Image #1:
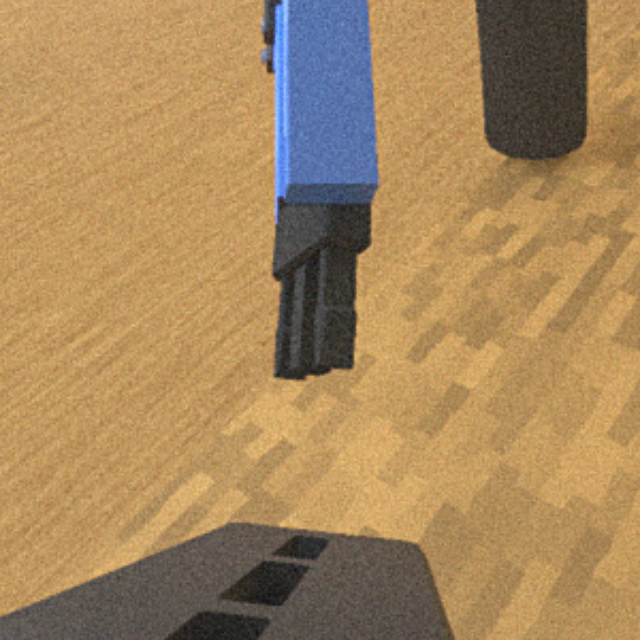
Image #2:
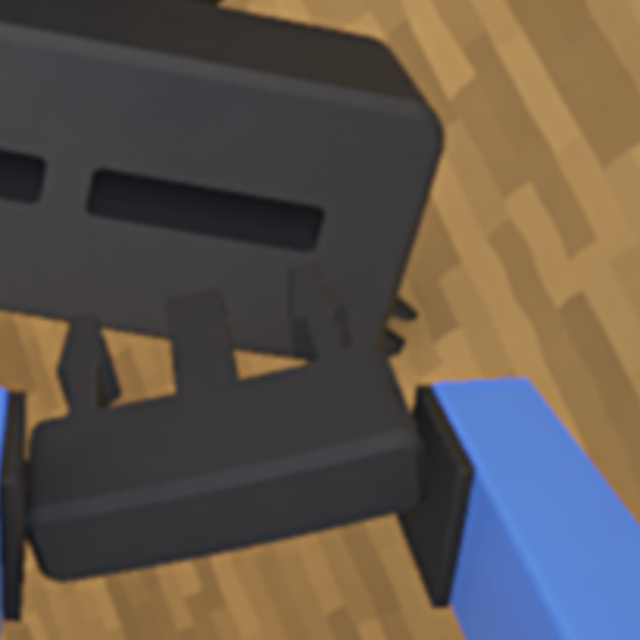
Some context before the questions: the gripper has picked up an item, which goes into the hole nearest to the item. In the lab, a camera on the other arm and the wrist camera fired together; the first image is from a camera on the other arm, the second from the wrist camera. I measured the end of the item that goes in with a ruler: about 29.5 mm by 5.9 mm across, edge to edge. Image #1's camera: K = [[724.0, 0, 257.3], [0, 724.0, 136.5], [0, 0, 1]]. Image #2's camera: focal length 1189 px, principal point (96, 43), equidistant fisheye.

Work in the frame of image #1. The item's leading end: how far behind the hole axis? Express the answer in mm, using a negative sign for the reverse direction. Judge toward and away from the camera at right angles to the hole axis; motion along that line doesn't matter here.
-2.8
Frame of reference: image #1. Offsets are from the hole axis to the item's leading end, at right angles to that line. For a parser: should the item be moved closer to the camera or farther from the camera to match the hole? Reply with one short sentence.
It should be moved farther from the camera.
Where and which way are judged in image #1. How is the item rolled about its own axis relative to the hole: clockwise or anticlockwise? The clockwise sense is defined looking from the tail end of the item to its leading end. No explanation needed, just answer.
anticlockwise
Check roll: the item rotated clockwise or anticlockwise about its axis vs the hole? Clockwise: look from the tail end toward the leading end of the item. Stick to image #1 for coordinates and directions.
anticlockwise
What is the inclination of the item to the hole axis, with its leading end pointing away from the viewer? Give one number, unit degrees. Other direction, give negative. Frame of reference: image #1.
-1
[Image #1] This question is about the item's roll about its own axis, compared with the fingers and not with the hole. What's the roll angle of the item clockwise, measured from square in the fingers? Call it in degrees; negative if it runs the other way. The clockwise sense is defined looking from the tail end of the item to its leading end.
-15
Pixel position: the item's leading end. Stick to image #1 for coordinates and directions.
(309, 373)
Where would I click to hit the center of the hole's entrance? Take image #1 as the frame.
(303, 546)
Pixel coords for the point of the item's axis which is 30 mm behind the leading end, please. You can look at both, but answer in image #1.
(319, 210)
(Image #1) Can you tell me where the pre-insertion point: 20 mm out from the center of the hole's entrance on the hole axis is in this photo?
(310, 415)
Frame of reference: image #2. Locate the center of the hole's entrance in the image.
(206, 211)
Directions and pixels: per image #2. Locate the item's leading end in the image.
(197, 313)
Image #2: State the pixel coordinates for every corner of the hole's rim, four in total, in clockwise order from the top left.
(93, 166), (327, 207), (314, 254), (83, 214)
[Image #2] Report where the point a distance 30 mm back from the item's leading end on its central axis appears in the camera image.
(225, 494)
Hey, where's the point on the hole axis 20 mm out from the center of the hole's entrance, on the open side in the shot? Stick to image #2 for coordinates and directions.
(218, 288)
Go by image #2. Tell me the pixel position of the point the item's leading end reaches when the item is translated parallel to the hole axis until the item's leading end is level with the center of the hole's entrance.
(185, 206)
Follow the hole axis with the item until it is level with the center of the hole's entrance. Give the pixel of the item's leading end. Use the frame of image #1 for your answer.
(300, 547)
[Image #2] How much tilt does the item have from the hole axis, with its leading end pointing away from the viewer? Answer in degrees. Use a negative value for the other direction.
-1
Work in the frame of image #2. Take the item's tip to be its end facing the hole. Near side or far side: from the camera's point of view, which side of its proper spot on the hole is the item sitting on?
Near side
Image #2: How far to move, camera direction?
1.1 mm away from the camera.
